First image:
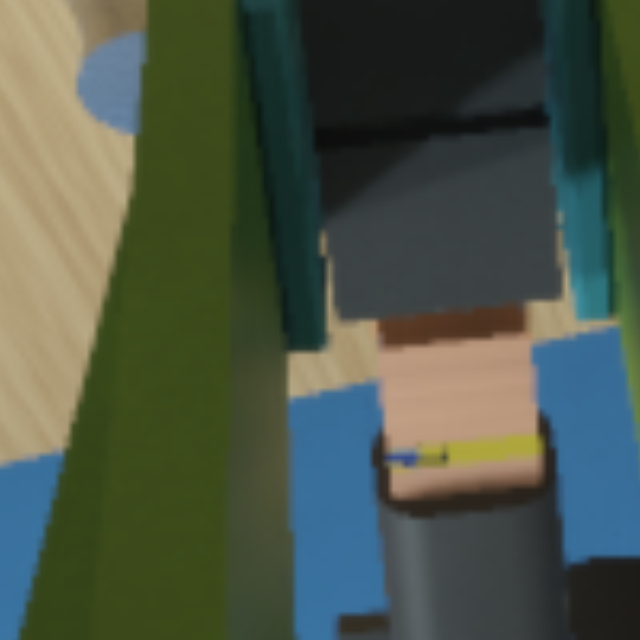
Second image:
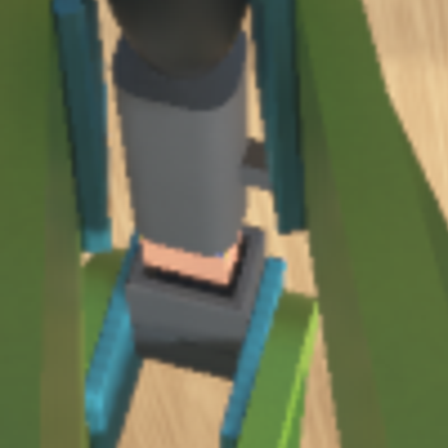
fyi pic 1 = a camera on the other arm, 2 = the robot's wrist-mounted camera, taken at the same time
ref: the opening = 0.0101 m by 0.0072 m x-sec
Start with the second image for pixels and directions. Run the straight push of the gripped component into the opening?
Yes. It's lined up and straight, so slide it straight in.
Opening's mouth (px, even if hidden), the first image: (445, 260)
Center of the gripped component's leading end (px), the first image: (450, 310)
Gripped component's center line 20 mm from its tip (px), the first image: (474, 572)
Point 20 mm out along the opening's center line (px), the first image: (471, 526)
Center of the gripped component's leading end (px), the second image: (193, 248)
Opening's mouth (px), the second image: (196, 256)
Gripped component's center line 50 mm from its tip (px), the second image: (177, 21)
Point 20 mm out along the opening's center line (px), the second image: (189, 179)
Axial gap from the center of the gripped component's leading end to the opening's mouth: 3.2 mm
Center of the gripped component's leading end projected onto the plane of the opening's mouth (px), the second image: (194, 260)
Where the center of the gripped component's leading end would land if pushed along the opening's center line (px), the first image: (445, 265)
